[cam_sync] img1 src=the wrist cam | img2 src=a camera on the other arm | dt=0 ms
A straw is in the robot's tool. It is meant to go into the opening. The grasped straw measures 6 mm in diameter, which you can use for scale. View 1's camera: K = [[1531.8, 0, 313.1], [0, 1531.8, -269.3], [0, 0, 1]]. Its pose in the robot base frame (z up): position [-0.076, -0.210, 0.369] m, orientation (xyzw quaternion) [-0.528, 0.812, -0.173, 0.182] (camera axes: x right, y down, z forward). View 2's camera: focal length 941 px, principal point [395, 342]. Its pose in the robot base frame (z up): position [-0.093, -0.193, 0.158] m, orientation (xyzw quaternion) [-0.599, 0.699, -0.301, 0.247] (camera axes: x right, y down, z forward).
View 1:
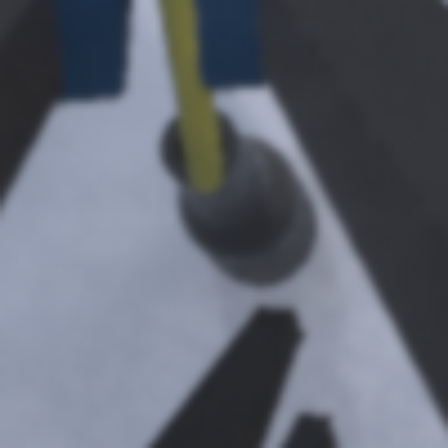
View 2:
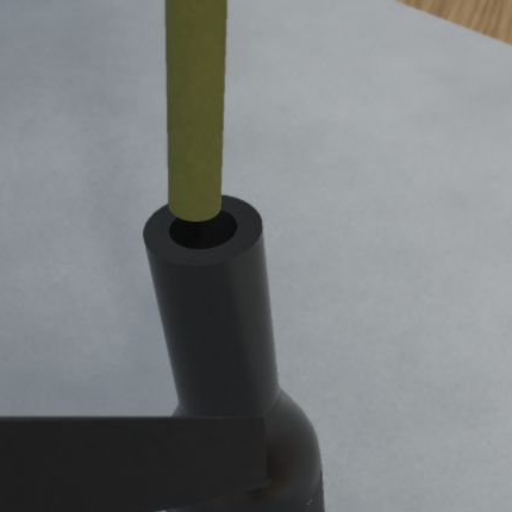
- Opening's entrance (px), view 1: [199, 145]
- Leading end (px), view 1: [206, 175]
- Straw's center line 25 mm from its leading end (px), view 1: [200, 140]
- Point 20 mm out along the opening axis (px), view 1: [179, 118]
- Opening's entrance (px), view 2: [203, 228]
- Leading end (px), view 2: [194, 205]
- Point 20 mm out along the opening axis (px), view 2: [181, 89]
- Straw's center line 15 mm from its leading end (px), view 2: [195, 91]
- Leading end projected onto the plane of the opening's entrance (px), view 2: [205, 268]
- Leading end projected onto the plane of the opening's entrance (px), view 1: [215, 186]
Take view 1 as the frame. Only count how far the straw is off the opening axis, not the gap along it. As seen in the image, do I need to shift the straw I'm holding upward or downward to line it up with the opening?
upward
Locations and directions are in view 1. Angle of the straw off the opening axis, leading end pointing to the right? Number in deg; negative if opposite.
-8.0
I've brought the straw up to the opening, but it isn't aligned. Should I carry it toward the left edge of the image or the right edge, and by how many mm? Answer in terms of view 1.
The left edge, 3 mm
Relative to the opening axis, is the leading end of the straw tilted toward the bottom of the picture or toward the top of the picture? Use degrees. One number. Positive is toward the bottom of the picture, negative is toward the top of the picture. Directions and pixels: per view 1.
0.8
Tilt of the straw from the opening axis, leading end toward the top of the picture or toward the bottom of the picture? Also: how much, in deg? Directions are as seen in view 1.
0.8° down
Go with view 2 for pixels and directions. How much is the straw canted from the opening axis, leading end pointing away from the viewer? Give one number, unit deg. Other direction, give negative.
2.9
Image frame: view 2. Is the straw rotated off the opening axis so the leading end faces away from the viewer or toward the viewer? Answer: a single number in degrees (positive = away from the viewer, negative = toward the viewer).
2.9
